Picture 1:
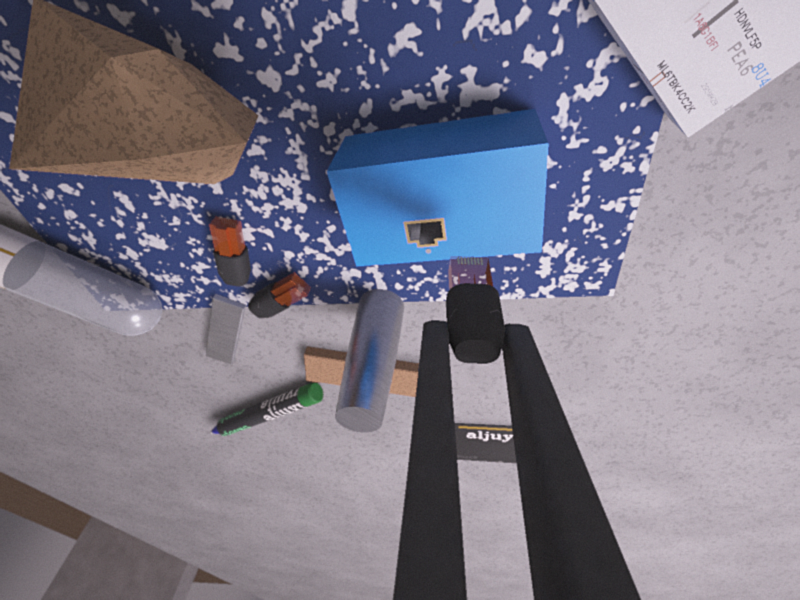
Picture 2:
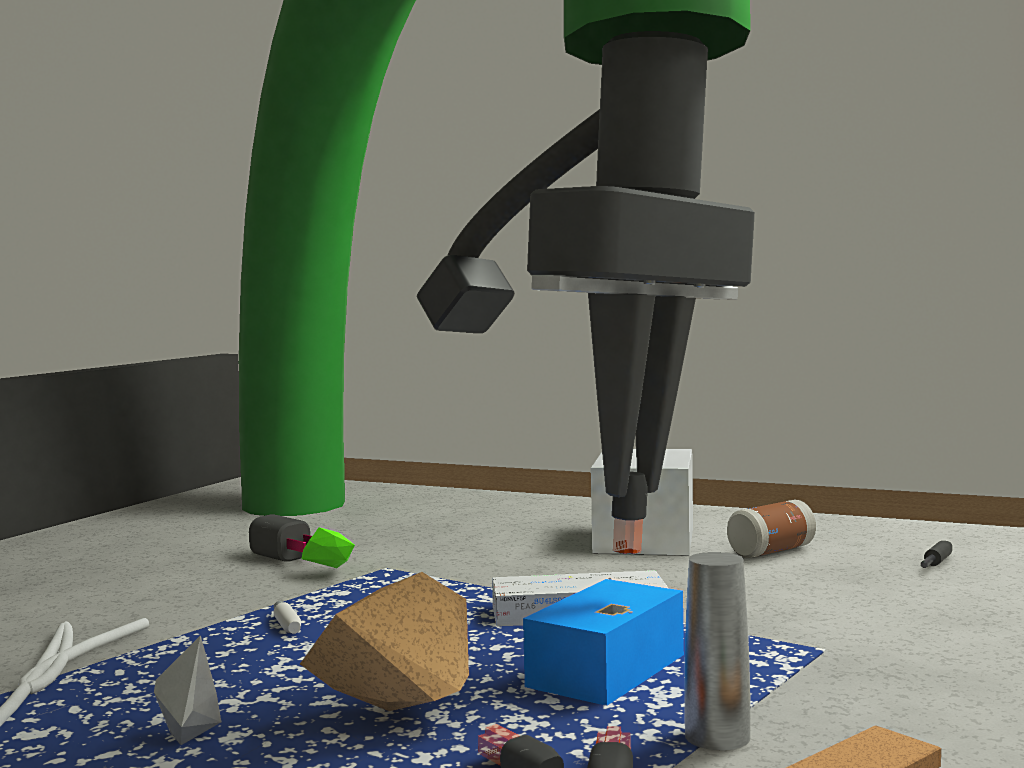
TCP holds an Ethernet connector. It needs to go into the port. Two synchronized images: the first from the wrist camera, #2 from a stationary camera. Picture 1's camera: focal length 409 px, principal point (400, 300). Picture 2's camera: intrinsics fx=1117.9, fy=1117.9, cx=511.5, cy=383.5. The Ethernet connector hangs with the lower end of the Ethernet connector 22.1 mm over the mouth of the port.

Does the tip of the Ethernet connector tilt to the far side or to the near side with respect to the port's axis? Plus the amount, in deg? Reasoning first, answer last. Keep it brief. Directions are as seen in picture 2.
If it were straight, the Ethernet connector would be seen about 76° from end-on
It's seen about 77° from end-on
Its rear end leans 77 - 76 = 1° to the far side, so its tip points to the near side
Final answer: 1° to the near side
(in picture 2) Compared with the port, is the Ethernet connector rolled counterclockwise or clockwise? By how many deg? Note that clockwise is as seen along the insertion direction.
11° clockwise
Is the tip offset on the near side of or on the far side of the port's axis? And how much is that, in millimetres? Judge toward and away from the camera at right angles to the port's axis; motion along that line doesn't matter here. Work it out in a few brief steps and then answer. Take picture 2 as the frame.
Picture 2: tip at (627, 551), port at (612, 609)
Picture 1: tip at (468, 264), port at (425, 231)
Let g be the gap along the axis, d the offset away from picture 2's camera, and s the offset to the right in picture 2
s ≈ 6.7 mm
In picture 2 it looks 25.1 mm out along the axis: 0.96 g + 0.29 d = 25.1
In picture 1 it looks 8.7 mm out along the axis: 0.56 g - 0.56 d + 0.61 s = 8.7
Solving: g = 22.0 mm, d = 13.8 mm
Final answer: 13.8 mm to the far side
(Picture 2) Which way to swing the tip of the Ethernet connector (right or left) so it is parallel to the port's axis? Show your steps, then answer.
Tip at (627, 551)
30 mm back along its center line: (630, 483)
If it were straight, that would be at (625, 483)
The difference has a component of 4.6 px right
At about 2.31 px/mm, that's 4.6 / 2.31 = 2.0 mm
Its rear end leans asin(2.0 / 30) = 4° that way, so its tip points left
Final answer: Right
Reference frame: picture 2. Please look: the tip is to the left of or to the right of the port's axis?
Right
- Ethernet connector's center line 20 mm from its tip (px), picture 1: (473, 311)
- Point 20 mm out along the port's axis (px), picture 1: (421, 265)
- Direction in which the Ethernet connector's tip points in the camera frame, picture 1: [0.04, -0.71, 0.70]
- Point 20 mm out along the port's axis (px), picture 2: (611, 563)
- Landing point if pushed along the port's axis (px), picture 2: (627, 600)
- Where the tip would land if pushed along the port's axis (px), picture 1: (467, 225)
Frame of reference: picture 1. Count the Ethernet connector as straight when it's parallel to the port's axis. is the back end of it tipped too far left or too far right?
right
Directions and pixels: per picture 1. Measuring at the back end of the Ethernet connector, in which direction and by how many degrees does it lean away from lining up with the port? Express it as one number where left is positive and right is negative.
-4°
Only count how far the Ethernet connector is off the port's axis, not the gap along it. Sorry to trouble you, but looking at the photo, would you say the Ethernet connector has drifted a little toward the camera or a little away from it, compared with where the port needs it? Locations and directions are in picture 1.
toward
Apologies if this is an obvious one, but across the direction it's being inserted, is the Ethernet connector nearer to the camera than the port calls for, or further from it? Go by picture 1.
nearer
